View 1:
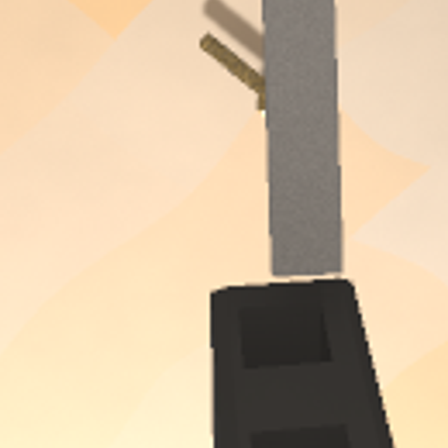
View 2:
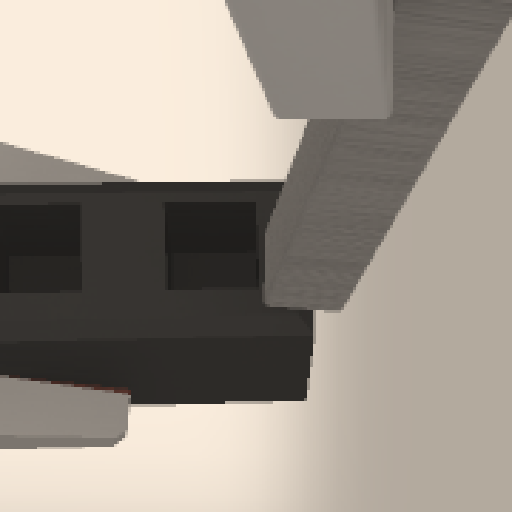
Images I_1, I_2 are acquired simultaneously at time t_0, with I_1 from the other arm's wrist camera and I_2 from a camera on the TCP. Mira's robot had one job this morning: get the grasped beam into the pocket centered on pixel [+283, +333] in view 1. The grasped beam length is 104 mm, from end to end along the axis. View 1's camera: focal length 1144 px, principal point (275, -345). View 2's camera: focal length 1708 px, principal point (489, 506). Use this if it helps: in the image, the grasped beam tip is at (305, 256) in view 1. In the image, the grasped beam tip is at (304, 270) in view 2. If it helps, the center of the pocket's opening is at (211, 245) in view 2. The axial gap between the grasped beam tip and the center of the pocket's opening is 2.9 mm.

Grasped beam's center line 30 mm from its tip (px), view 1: (299, 44)
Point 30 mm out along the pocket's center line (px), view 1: (281, 118)
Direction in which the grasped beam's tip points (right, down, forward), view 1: [0.03, 1.00, 0.00]
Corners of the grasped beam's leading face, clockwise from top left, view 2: (265, 228), (345, 235), (343, 312), (263, 305)
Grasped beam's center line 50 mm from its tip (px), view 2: (383, 104)
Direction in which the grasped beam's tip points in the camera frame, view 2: [-0.25, 0.19, 0.95]
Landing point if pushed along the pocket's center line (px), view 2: (303, 277)
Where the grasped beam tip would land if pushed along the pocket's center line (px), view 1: (306, 275)
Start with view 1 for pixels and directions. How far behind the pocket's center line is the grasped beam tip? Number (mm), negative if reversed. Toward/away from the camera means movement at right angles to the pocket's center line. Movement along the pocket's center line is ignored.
11.7
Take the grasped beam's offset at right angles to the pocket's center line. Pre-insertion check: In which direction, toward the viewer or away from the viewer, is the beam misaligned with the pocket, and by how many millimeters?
Away from the viewer, 11.7 mm
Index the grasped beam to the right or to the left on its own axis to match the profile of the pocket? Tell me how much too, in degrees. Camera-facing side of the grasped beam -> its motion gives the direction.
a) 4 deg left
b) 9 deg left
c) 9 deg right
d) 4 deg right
d
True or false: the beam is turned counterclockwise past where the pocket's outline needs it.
False
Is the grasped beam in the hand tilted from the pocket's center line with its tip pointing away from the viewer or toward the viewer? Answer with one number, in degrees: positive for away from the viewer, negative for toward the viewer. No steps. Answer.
-7
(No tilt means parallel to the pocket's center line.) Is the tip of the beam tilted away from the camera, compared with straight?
No
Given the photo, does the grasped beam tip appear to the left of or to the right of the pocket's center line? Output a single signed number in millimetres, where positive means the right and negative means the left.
3.2
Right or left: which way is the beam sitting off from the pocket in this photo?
right
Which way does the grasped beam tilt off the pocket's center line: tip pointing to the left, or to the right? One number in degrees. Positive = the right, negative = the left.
1
